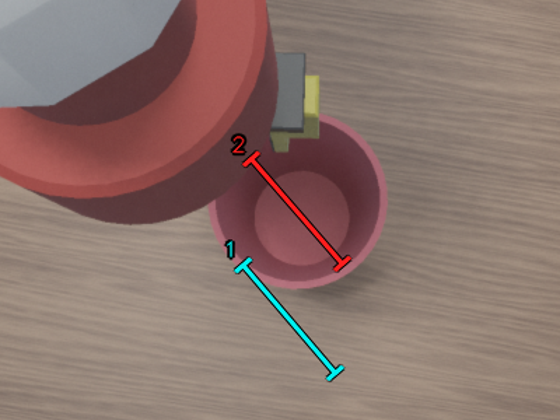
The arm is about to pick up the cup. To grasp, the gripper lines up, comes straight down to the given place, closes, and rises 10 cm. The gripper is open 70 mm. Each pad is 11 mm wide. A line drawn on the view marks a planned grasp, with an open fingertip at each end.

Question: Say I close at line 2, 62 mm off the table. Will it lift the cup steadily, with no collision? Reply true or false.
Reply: false
